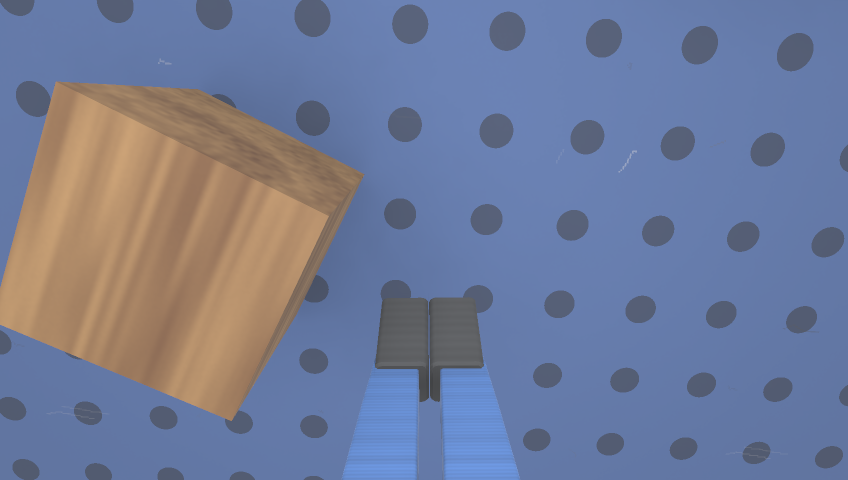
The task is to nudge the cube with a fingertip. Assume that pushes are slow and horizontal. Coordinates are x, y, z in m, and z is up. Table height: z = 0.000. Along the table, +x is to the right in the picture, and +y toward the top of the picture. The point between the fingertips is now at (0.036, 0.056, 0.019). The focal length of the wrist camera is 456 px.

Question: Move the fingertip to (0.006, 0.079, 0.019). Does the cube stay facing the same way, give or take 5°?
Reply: No.

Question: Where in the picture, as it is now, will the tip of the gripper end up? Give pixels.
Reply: (280, 214)

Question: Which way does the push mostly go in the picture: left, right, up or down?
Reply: left

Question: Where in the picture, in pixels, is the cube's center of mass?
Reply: (212, 233)

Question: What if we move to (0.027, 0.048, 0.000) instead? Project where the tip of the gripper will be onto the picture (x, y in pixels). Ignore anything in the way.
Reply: (393, 311)
